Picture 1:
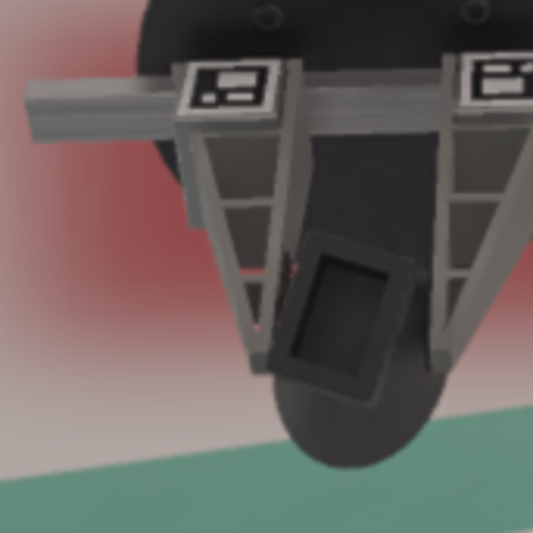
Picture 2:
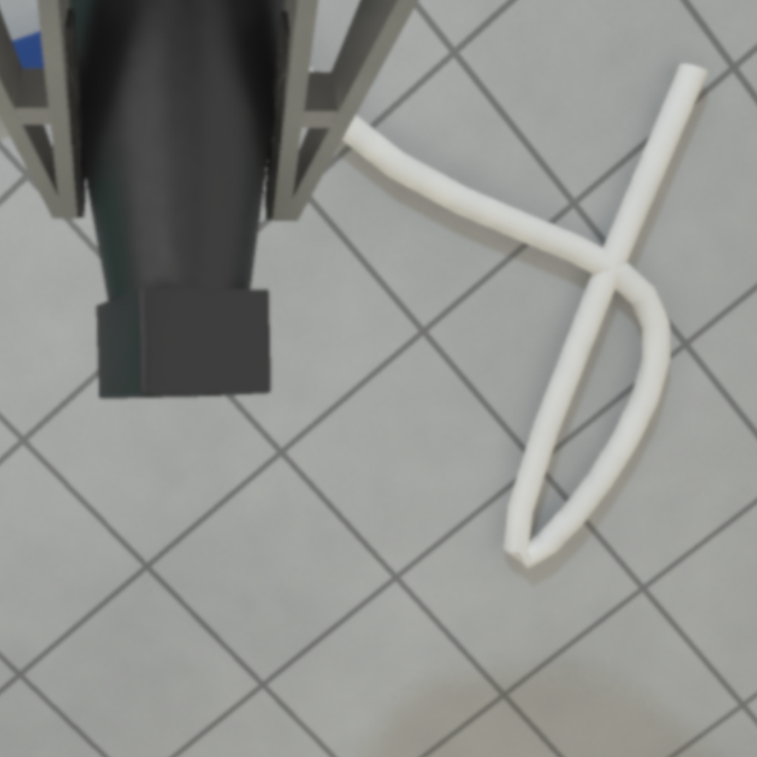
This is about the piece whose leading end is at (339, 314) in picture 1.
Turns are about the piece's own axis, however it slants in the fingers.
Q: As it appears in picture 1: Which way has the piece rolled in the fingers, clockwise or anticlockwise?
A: Clockwise
